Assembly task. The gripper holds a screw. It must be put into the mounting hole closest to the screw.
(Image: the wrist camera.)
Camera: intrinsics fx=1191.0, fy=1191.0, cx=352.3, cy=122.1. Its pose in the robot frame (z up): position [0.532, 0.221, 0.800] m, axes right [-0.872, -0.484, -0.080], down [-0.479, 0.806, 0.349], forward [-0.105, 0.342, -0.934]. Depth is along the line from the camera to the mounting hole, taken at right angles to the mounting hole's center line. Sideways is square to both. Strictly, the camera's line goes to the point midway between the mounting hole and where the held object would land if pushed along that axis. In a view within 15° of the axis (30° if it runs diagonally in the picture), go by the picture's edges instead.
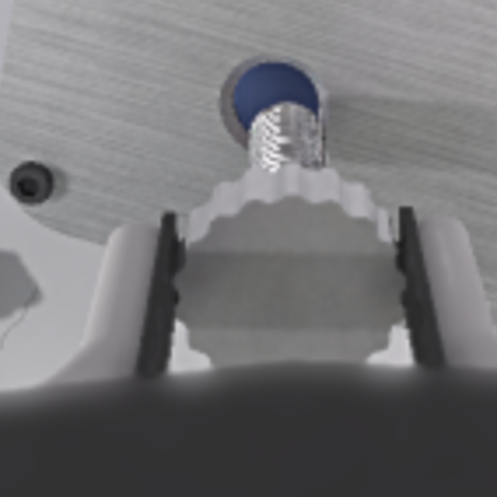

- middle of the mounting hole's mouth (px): [274, 107]
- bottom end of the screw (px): [287, 135]
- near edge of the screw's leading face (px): [299, 104]
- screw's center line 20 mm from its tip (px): [289, 230]
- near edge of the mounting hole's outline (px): [289, 68]
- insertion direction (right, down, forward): [0.08, -0.35, 0.93]
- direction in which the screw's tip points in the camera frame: [-0.06, -0.42, 0.91]
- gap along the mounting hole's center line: 3.0 mm
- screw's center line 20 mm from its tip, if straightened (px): [257, 215]
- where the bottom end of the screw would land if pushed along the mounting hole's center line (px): [290, 125]
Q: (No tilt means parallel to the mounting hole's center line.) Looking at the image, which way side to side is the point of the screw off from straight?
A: Left
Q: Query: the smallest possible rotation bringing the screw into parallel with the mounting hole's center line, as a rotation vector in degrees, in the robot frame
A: [0, 9, 0]
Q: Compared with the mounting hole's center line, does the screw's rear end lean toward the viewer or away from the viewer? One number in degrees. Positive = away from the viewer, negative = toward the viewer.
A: +1
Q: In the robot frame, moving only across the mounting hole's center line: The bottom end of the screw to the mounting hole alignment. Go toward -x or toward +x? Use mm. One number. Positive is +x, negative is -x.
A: +2.5
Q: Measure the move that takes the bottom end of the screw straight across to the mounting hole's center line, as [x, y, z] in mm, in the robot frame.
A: [2.5, -1.0, 0.0]
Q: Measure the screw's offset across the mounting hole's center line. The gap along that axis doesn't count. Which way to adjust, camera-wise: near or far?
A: Near.
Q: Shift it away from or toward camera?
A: Toward
